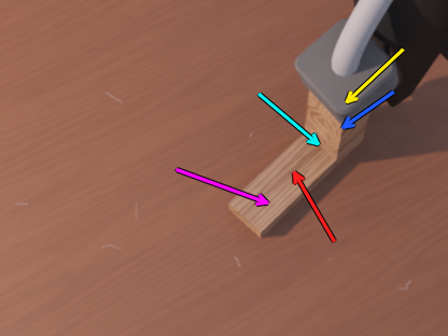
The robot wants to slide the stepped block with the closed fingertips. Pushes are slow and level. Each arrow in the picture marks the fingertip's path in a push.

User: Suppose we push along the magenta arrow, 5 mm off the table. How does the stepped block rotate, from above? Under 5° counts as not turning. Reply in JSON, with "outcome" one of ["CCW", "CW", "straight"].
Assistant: {"outcome": "CCW"}
